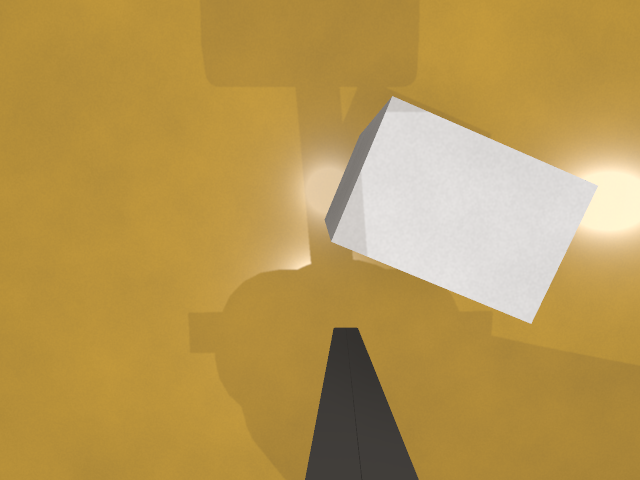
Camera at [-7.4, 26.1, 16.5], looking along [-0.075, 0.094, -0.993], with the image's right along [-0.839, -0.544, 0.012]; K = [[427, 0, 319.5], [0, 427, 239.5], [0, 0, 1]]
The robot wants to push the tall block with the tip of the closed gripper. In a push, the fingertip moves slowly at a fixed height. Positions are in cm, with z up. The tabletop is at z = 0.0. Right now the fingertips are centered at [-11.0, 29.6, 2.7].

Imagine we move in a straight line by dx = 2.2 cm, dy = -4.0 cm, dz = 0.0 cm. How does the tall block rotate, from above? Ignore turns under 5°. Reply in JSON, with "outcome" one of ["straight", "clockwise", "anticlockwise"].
{"outcome": "clockwise"}

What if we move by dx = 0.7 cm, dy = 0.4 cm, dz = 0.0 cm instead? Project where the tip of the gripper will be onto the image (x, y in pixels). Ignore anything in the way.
[321, 336]

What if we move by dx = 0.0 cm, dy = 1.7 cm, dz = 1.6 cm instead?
[317, 400]

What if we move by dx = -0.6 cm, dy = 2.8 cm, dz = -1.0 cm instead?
[315, 398]
